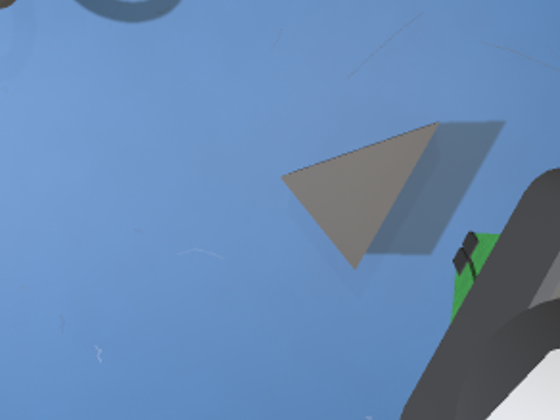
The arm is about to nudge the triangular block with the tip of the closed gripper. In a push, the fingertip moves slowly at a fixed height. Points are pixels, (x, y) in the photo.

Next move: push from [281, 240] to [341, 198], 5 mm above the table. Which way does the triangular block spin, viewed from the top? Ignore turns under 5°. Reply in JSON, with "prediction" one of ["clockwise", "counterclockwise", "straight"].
{"prediction": "straight"}
